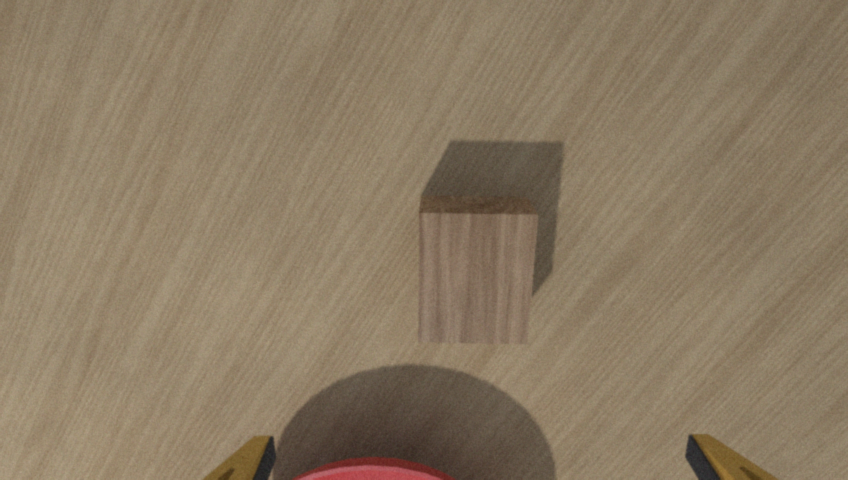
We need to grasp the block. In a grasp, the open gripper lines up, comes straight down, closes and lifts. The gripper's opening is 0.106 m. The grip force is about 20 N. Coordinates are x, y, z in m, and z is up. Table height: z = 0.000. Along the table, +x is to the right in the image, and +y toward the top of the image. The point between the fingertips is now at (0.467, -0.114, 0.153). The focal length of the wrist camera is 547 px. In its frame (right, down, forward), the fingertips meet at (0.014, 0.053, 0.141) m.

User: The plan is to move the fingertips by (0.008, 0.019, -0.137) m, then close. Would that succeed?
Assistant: Yes.
